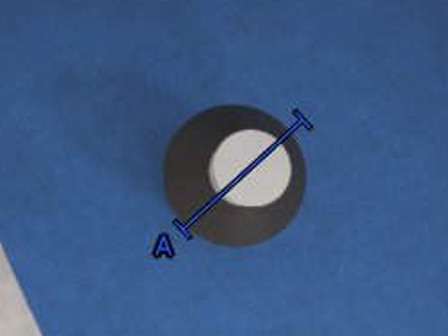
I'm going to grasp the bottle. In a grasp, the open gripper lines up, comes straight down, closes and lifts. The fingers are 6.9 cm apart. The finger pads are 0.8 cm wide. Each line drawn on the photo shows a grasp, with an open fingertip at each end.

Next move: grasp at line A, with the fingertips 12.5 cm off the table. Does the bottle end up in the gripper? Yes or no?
Yes
